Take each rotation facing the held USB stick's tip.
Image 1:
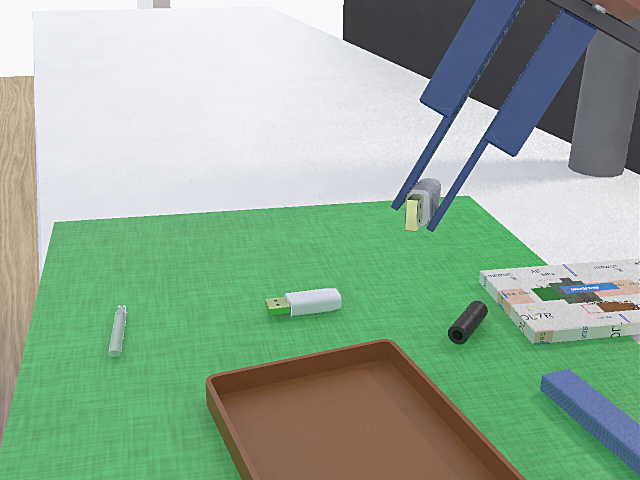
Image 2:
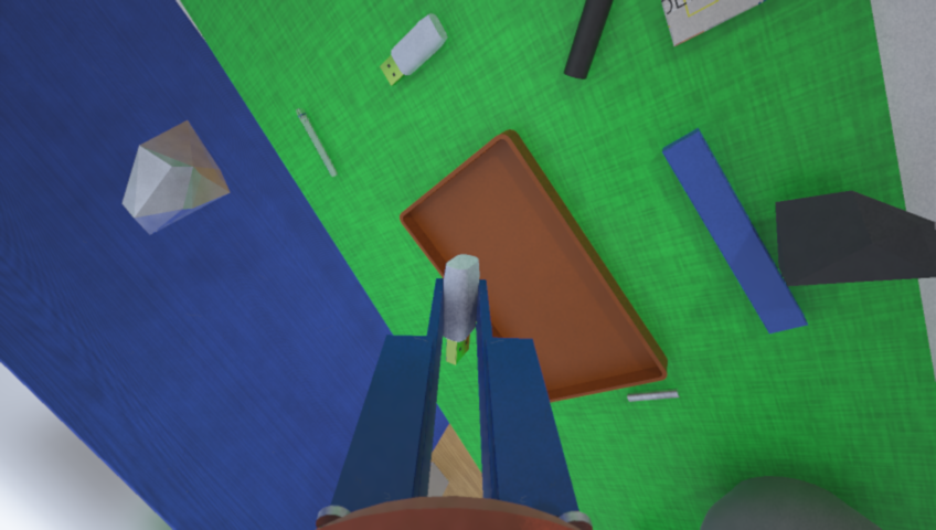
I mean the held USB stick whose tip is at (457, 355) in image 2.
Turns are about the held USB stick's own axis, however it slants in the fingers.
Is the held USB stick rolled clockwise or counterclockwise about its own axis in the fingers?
Counterclockwise
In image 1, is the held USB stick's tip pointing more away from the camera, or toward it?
Toward
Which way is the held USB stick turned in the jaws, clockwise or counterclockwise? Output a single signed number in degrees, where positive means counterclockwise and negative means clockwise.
27.3
